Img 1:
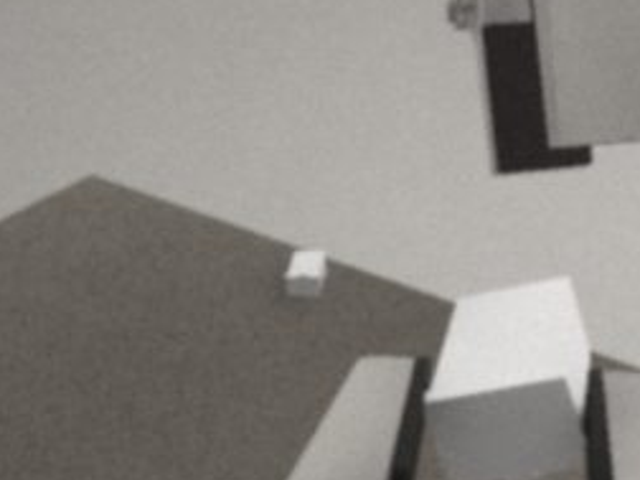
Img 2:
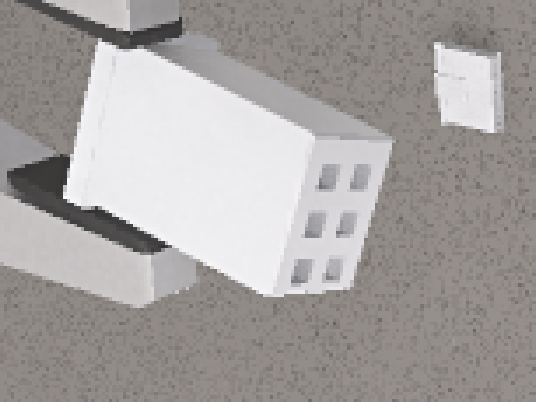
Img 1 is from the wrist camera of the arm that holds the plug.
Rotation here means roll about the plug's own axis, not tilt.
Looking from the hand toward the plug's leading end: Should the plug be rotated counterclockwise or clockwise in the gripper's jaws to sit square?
clockwise
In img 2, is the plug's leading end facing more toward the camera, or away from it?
toward
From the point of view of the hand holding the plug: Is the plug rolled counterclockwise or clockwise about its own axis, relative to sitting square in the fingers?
counterclockwise
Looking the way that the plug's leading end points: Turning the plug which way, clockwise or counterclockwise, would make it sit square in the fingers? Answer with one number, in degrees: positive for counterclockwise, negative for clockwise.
-19
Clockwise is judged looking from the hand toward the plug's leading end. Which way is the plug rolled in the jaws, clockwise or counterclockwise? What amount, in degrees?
counterclockwise, 19°
